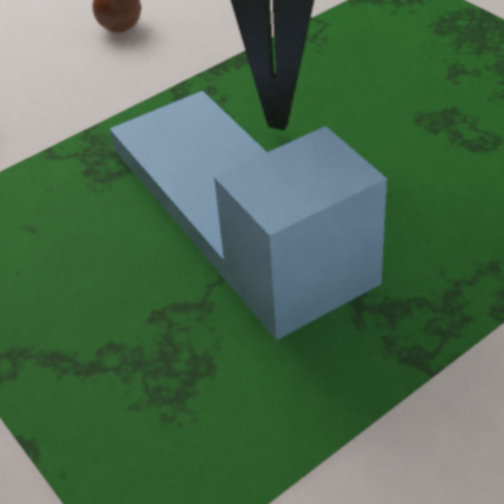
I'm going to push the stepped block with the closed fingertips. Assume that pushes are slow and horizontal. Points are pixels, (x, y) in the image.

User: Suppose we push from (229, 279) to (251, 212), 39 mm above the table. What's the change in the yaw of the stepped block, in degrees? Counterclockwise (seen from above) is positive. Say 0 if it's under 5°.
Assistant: 11
